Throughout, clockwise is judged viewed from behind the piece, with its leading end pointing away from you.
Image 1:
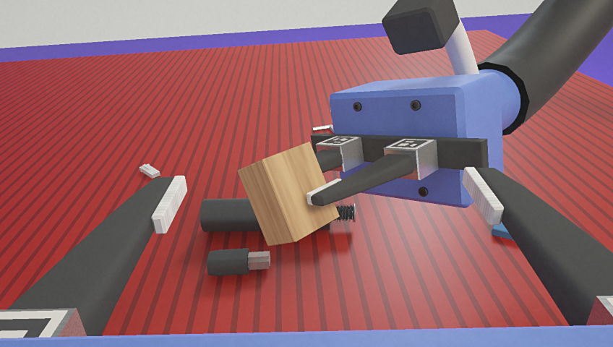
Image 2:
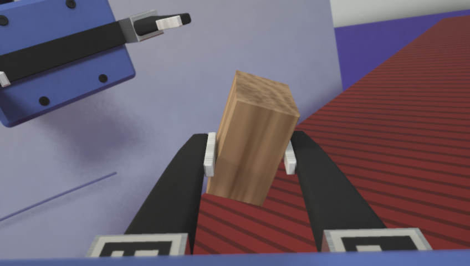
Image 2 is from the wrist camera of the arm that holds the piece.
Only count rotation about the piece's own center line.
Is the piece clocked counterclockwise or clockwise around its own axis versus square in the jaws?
clockwise
